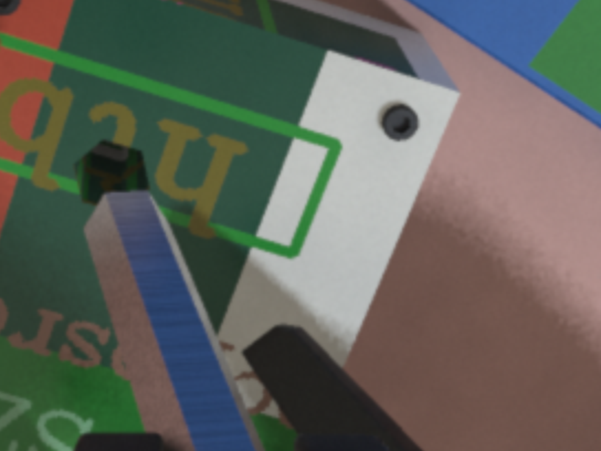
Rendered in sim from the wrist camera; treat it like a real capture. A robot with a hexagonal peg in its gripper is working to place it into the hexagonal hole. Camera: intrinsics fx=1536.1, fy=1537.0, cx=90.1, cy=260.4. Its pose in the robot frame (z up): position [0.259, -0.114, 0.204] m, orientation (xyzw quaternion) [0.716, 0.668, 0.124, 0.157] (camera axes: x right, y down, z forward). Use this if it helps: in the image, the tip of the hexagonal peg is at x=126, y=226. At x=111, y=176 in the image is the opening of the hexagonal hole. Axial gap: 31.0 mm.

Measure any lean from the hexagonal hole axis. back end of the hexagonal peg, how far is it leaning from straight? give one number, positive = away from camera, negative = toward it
+2.9°
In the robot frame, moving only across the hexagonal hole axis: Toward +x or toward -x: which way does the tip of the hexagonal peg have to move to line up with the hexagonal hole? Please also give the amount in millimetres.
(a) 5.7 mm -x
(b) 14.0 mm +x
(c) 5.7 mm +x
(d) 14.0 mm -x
c
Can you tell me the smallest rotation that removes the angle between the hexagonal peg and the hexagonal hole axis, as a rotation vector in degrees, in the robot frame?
[9, -4, 0]
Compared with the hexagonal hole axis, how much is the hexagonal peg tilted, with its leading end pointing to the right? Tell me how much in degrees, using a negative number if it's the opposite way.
-9.5
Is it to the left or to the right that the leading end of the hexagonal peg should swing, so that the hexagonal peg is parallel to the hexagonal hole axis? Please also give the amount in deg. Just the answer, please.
Right, 9.5°
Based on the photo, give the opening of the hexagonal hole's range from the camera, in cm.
18.8 cm
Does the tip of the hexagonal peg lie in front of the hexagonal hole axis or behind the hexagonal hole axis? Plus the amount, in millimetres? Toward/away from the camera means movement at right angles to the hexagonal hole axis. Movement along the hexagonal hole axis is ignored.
In front, 5.9 mm
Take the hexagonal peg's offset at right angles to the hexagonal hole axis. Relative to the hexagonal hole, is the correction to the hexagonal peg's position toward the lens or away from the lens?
Away from the lens
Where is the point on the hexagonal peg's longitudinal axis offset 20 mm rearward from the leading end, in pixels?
x=159, y=318
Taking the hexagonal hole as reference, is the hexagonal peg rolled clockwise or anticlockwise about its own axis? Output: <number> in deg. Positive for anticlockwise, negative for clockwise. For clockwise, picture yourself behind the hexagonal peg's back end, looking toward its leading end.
+17.8
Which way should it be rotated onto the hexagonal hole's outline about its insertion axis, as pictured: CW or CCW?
CW
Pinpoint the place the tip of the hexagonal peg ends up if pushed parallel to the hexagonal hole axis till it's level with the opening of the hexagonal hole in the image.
x=129, y=130
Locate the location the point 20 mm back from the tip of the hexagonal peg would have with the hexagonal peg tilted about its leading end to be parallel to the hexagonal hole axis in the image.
x=123, y=308
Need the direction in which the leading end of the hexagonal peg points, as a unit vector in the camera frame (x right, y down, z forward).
[-0.13, -0.44, 0.89]
